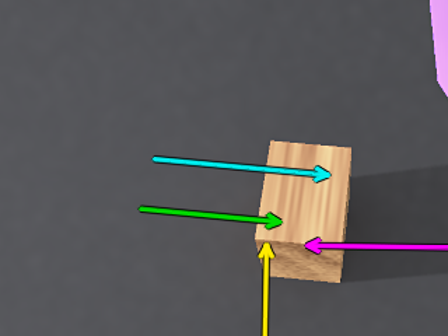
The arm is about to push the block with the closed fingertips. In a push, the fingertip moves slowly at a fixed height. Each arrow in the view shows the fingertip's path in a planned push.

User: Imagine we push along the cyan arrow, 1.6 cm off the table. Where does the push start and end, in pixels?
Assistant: From (154, 159) to (327, 175)

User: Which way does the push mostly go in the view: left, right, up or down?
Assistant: right

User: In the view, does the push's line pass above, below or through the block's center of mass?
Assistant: Above it

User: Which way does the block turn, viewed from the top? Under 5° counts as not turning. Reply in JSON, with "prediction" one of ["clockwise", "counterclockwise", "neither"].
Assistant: {"prediction": "clockwise"}
